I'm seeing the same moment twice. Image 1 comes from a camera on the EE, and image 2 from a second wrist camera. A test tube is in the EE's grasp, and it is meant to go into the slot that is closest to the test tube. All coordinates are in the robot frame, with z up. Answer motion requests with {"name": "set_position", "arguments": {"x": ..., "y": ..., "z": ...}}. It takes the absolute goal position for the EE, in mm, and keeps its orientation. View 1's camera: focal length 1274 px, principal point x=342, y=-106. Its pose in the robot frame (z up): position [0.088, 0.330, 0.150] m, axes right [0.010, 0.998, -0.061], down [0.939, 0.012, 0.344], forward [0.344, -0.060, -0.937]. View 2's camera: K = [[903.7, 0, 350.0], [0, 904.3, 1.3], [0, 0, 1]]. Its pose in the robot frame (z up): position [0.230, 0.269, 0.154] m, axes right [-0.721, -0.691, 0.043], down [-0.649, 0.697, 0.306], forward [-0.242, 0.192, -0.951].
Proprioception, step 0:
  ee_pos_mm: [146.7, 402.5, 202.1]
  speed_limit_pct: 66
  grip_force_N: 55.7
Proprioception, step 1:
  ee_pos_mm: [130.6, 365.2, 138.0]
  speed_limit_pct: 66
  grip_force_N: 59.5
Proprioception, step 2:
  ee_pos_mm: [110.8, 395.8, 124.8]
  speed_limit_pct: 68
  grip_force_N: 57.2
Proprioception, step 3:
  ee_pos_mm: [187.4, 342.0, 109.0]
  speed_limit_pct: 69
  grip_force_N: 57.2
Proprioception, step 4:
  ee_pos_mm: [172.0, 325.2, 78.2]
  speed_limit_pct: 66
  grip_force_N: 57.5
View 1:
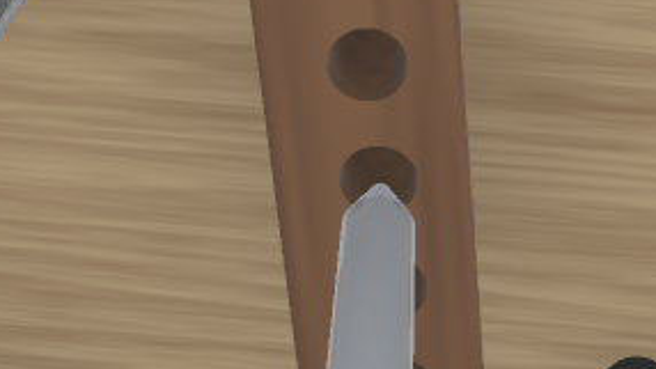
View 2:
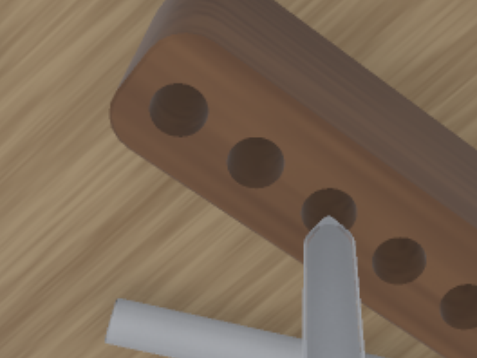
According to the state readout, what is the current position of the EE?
[172.0, 325.2, 78.2]

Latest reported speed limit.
66%

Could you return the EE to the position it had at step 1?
{"name": "set_position", "arguments": {"x": 130.6, "y": 365.2, "z": 138.0}}
